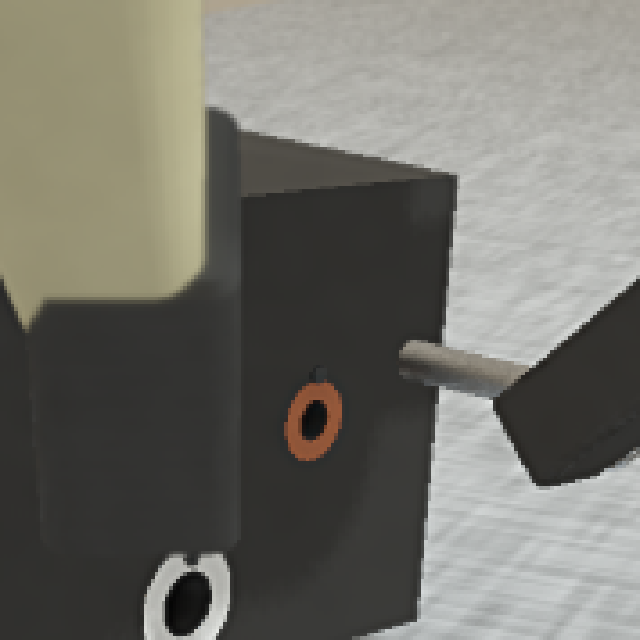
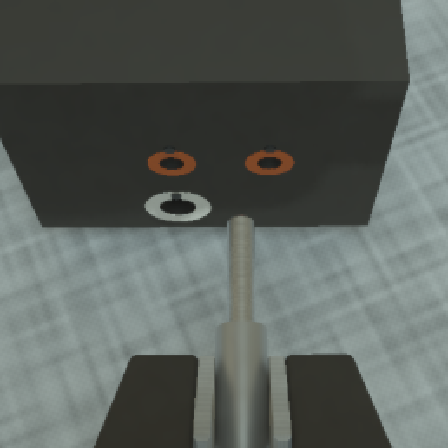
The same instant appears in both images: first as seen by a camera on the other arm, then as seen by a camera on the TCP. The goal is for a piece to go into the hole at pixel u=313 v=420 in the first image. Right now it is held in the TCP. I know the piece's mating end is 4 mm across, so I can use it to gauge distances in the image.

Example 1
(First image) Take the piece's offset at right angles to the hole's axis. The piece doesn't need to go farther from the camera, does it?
Yes, it does.

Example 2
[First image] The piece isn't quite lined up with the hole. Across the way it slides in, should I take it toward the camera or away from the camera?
away

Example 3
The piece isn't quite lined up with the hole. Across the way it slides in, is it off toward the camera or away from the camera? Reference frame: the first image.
toward

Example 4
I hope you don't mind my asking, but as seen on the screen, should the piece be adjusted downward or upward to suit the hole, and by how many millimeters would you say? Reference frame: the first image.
Downward, 8.6 mm

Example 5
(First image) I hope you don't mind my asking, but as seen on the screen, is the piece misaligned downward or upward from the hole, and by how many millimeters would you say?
Upward, 8.6 mm
